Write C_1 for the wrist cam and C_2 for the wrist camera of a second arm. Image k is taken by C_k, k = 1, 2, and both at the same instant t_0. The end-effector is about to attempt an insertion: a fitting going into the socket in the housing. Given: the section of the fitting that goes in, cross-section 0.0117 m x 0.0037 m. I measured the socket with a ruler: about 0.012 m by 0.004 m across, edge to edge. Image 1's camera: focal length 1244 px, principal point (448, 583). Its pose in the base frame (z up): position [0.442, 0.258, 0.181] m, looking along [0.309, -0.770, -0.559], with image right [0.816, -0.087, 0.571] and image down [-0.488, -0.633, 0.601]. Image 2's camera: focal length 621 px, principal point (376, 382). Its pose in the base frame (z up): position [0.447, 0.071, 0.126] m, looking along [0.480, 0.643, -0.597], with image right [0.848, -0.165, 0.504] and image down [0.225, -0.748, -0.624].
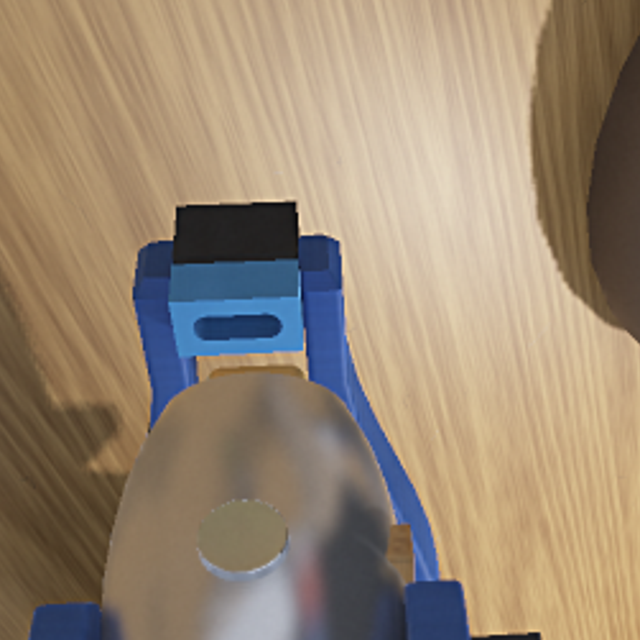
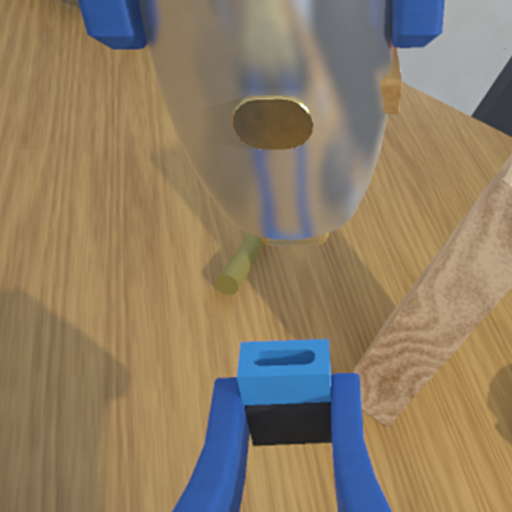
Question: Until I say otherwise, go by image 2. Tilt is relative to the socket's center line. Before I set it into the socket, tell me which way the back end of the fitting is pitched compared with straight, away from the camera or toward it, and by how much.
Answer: Toward the camera by 6°
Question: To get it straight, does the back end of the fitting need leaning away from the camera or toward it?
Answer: Away from the camera
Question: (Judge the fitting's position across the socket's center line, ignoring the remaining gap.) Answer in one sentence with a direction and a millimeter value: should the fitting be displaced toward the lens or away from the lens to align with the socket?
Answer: It should be displaced 8.6 mm toward the lens.
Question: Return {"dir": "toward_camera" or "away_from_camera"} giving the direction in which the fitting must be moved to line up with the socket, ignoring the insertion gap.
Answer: {"dir": "toward_camera"}
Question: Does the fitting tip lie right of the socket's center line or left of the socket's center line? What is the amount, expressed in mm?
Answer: 4.5 mm right
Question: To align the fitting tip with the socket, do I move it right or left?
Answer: left
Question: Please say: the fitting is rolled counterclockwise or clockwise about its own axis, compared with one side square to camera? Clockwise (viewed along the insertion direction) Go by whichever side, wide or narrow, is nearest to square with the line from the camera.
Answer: clockwise
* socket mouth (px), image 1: (237, 327)
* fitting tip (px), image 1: (256, 376)
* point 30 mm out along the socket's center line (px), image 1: (233, 487)
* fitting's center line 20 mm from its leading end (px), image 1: (256, 511)
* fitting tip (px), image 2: (295, 238)
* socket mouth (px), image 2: (284, 357)
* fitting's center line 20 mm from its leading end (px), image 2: (283, 135)
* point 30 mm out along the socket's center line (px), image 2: (265, 224)
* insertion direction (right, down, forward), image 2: [-0.02, 0.65, 0.76]
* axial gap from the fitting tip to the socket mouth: 20.7 mm
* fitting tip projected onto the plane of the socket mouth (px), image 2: (303, 324)
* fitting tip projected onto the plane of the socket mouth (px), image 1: (257, 270)
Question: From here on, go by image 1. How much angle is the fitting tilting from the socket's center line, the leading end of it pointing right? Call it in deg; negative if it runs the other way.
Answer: -1
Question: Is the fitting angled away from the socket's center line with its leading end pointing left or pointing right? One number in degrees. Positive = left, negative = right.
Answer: 1
